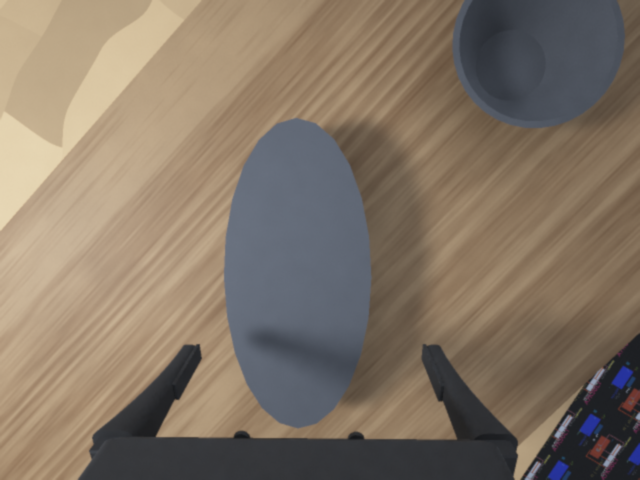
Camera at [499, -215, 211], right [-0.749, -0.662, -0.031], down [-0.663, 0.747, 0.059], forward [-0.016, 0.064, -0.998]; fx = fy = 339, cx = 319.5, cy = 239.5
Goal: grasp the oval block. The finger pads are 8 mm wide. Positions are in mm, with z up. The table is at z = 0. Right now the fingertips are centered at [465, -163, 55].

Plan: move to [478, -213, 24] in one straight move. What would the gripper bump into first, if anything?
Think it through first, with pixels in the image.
Path of the gripper's tip: [310, 351] to [355, 249]
Height above the table: 55 mm to 24 mm
After 43 mm, a finger hits the oval block at [245, 281].
Answer: The oval block

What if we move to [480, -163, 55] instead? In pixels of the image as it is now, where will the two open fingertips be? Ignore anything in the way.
[177, 330] and [398, 330]

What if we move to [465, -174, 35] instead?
[227, 322] and [425, 322]
